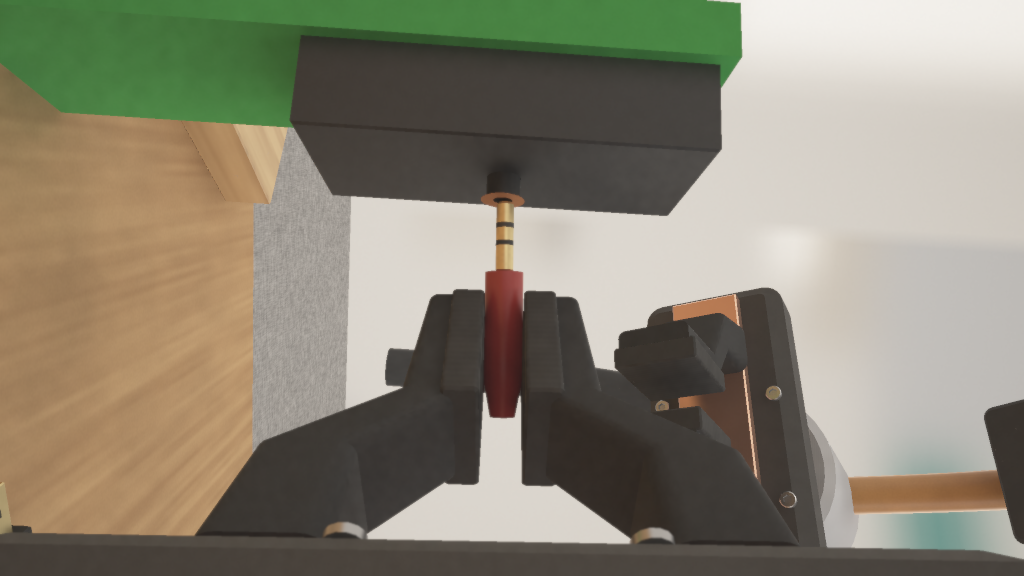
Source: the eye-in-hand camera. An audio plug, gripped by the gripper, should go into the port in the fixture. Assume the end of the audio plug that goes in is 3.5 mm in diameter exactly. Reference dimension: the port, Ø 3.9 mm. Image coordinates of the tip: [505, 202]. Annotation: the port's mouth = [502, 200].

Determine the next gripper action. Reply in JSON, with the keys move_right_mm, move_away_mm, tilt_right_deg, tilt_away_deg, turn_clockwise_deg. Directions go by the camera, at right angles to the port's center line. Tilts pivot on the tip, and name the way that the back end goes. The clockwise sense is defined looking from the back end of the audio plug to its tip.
{"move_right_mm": -0.5, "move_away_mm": 1.1, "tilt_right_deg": -2, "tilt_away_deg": -8, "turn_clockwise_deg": 0}
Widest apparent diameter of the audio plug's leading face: 12 px
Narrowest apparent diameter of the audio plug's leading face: 3 px
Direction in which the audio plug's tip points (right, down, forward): [0.01, -1.00, 0.09]
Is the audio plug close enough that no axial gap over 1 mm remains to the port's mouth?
Yes
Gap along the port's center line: 0.8 mm
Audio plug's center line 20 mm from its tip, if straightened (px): [499, 300]
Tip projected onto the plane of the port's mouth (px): [505, 198]
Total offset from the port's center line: 1.2 mm
